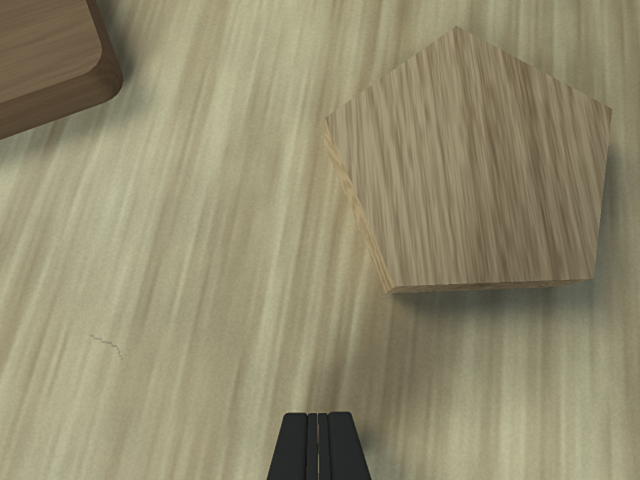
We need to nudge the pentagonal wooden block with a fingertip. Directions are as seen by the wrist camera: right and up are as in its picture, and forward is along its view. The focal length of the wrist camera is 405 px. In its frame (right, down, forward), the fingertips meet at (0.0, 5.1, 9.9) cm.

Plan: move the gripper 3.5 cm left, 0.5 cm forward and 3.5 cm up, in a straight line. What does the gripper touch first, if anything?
Nothing

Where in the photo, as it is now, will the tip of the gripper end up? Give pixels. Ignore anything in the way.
(183, 301)

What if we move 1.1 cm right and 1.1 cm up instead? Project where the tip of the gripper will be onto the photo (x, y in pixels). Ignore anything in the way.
(362, 400)
